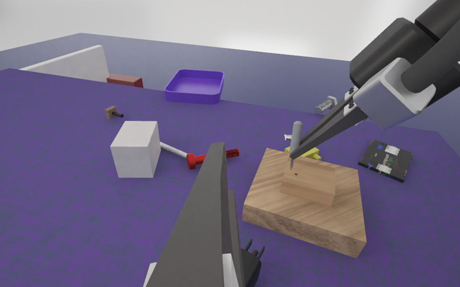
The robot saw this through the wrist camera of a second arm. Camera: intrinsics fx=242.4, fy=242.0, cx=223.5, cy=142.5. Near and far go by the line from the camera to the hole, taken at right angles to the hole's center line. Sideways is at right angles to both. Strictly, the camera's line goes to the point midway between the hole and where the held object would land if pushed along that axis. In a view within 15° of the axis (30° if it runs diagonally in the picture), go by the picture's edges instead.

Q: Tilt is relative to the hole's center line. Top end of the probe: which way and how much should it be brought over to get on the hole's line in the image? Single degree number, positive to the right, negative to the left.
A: 5°
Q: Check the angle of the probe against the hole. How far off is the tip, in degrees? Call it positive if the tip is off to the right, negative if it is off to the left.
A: +5°
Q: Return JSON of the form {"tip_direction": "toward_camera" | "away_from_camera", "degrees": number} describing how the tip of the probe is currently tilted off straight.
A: {"tip_direction": "toward_camera", "degrees": 16}
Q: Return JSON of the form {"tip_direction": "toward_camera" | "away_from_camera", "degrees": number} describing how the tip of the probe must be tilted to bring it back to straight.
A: {"tip_direction": "away_from_camera", "degrees": 16}
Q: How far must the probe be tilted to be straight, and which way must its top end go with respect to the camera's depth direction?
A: 16 degrees, top end toward the camera
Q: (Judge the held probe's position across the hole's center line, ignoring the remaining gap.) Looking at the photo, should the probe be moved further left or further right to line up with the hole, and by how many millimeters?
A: Further right, 7 mm
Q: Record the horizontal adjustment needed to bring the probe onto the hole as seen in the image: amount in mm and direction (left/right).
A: 7 mm right
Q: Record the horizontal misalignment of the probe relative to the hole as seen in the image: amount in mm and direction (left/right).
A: 7 mm left
